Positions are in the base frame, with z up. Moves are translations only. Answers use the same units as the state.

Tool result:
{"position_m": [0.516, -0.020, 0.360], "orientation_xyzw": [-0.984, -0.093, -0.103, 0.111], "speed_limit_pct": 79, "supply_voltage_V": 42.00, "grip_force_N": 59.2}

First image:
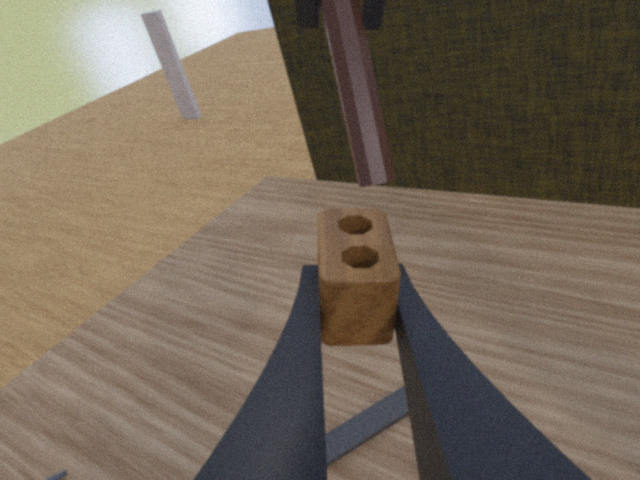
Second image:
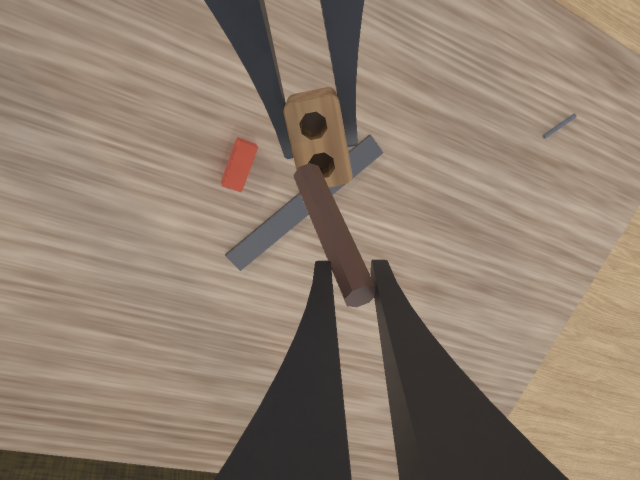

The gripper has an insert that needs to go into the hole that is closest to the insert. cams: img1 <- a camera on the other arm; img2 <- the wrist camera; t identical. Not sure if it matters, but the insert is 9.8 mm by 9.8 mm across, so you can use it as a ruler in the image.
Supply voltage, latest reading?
42.00 V
